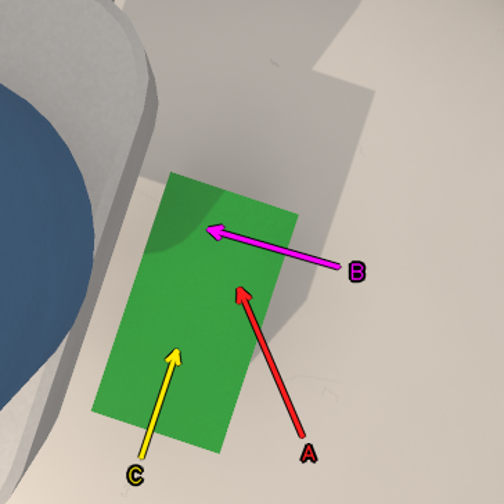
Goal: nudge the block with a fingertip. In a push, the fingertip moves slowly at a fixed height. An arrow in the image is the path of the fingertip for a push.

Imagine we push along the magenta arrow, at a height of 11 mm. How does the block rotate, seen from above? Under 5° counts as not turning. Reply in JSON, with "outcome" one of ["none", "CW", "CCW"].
{"outcome": "CCW"}
